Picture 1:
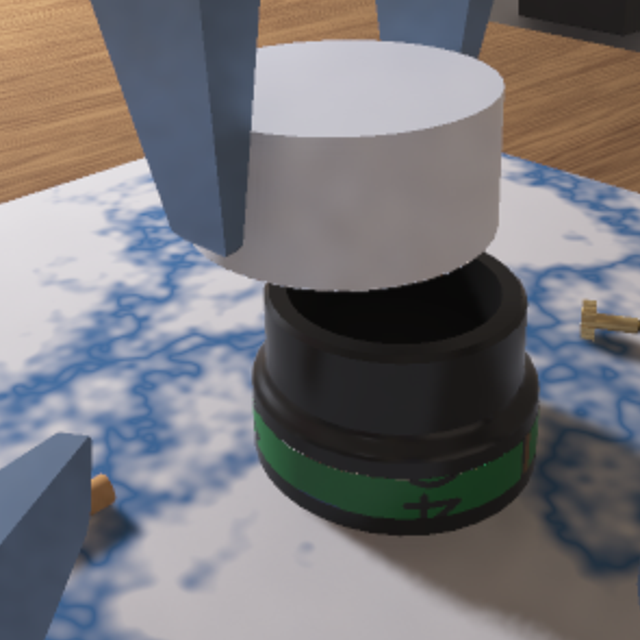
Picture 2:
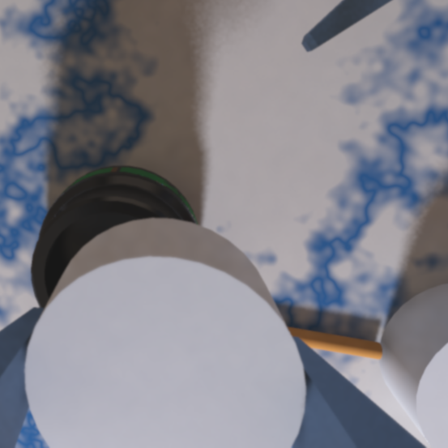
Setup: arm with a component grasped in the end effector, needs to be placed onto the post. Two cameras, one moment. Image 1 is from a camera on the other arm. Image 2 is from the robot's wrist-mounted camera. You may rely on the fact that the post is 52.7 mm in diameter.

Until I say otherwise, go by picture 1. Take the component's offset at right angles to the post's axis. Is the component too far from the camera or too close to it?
Too close to the camera, by 11.4 mm.
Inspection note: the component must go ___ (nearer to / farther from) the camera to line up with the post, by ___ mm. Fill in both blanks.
Farther from, 11.4 mm
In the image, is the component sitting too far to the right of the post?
No
